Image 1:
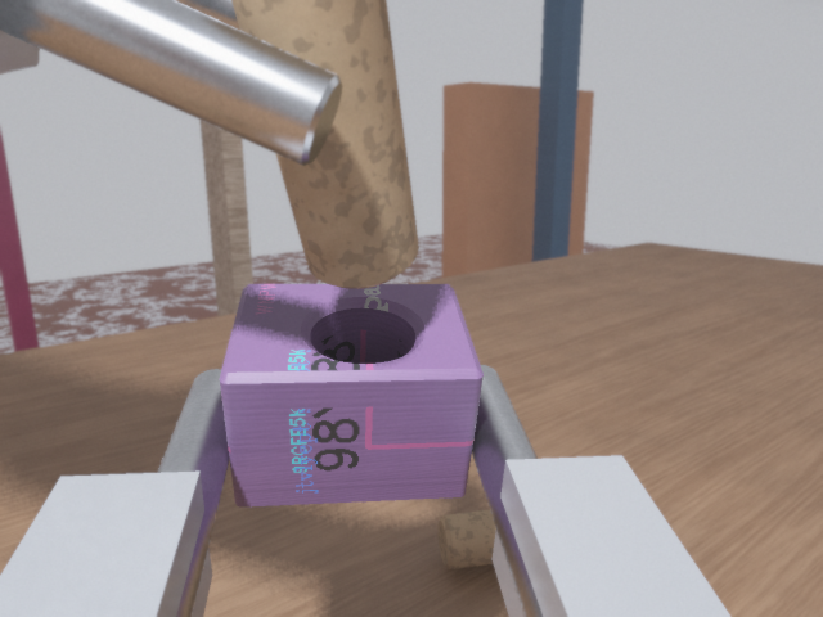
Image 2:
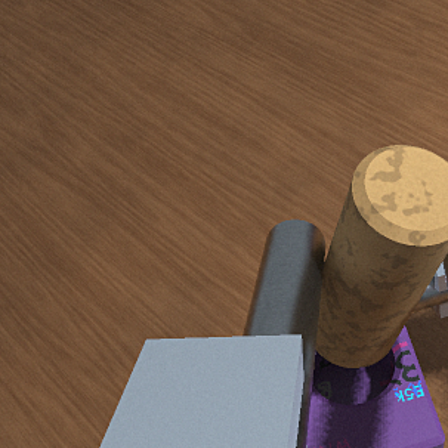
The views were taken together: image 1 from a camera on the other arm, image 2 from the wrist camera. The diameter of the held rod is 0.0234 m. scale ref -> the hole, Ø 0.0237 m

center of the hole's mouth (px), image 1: (363, 327)
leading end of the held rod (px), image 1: (364, 259)
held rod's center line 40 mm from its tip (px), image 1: (324, 66)
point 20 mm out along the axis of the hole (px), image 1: (365, 246)
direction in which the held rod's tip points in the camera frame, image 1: [0.12, 0.75, 0.65]
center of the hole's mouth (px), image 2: (352, 360)
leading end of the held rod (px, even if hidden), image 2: (351, 326)
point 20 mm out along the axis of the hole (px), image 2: (351, 319)
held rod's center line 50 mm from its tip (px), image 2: (397, 224)
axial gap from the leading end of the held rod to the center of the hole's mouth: 16.9 mm
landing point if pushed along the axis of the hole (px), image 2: (352, 361)
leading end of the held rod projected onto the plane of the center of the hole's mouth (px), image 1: (363, 327)

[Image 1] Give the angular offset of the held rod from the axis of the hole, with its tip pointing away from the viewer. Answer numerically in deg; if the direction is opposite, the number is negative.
9.8

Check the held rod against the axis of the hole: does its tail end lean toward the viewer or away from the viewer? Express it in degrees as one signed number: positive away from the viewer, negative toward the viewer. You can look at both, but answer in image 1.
-9.8

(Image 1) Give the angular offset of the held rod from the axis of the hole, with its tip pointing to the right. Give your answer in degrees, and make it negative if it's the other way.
10.6
